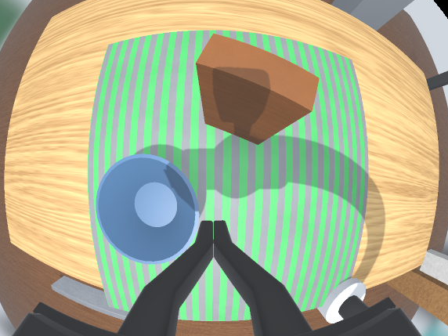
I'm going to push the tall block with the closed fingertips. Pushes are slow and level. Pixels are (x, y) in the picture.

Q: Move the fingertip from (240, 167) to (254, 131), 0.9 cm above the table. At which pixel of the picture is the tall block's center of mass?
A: (244, 105)

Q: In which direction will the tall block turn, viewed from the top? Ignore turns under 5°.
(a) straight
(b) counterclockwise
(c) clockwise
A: b
